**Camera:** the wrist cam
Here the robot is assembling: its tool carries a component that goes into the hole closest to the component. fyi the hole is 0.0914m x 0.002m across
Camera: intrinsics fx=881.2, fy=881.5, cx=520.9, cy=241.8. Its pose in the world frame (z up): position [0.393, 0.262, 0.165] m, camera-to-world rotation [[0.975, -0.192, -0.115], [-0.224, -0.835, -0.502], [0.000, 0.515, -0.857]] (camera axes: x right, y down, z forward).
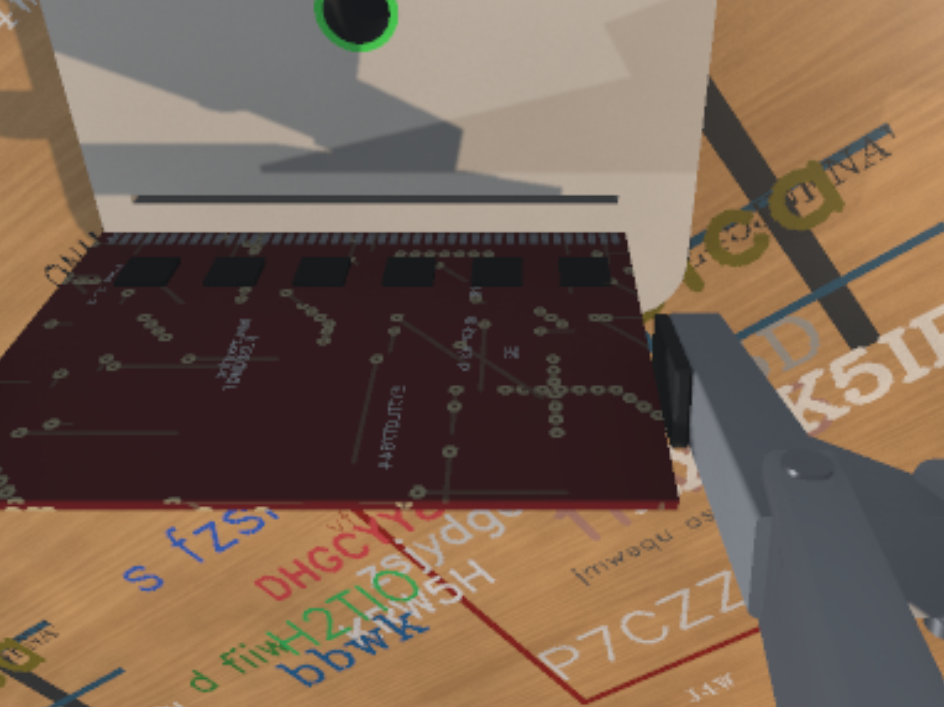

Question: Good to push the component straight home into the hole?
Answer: Yes. It's lined up and straight, so guide it straight in.
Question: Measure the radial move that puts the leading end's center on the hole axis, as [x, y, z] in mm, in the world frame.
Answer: [-0.1, 0.0, 0.0]
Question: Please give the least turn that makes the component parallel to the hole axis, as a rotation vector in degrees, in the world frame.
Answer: [0, 0, 0]
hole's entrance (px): [374, 199]
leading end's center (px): [364, 235]
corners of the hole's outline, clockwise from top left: [139, 194], [608, 194], [608, 204], [142, 204]
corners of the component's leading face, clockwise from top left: [115, 231], [612, 231], [612, 239], [117, 239]
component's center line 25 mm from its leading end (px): [338, 320]
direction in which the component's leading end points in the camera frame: [0.00, -0.51, 0.86]
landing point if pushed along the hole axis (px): [375, 199]
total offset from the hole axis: 0 mm
